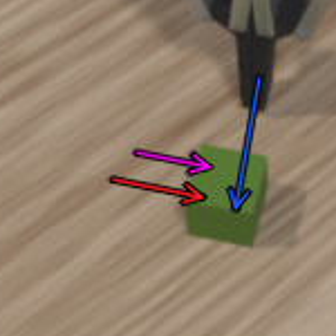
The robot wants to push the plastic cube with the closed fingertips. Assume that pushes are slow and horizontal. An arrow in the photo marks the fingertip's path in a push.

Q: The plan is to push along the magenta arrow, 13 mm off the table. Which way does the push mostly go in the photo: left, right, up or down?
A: right

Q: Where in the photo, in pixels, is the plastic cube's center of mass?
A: (227, 195)

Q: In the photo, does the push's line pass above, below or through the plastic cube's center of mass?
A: Above it

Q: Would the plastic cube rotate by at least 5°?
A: Yes.
